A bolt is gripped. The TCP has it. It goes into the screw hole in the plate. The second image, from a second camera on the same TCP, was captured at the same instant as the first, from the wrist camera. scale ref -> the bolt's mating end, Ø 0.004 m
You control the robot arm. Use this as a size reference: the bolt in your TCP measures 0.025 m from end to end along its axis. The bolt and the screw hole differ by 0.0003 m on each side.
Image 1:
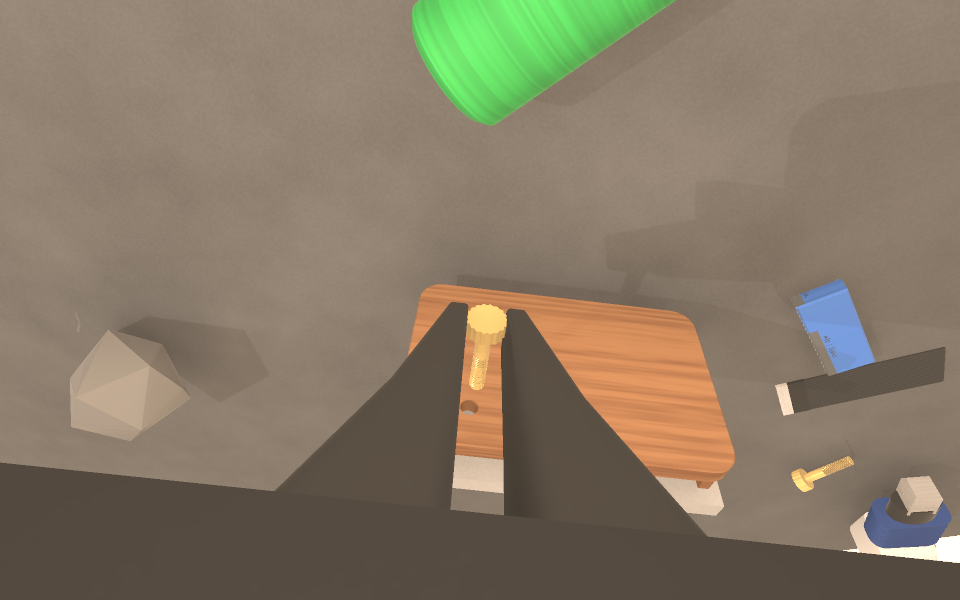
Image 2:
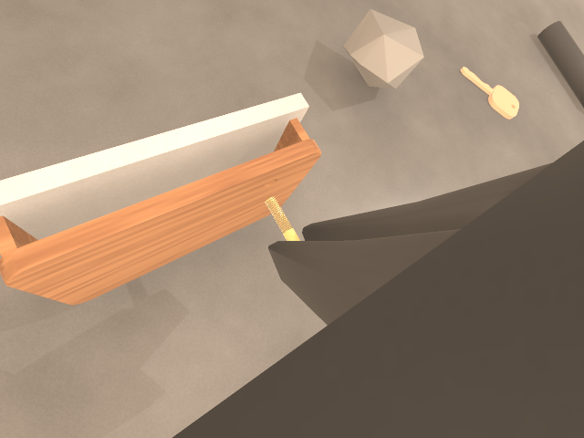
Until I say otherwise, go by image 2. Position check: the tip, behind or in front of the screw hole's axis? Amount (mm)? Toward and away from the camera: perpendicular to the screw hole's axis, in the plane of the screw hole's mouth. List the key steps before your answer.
Image 2: tip at (269, 199), screw hole at (271, 182)
Image 1: tip at (476, 384), screw hole at (469, 407)
Let g be the gap along the axis, d the offset away from image 2's camera, and s the offset to the right in image 2
s ≈ -3.2 mm
In image 2 it looks 4.5 mm out along the axis: 0.96 g + 0.27 d = 4.5
In image 1 it looks 6.1 mm out along the axis: 0.57 g + 0.72 d - 0.39 s = 6.1
Solving: g = 3.6 mm, d = 3.9 mm
Answer: behind, 3.9 mm

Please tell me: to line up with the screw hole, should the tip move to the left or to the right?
right
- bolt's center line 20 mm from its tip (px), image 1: (484, 332)
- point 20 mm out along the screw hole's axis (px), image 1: (477, 357)
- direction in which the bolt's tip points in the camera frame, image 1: [-0.10, 0.72, 0.69]
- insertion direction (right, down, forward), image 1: [-0.10, 0.72, 0.69]
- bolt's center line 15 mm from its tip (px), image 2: (292, 238)
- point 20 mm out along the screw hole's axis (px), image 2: (302, 236)
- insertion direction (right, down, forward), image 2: [-0.50, -0.85, 0.14]
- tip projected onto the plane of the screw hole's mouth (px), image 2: (264, 190)
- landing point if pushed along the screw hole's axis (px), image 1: (475, 392)
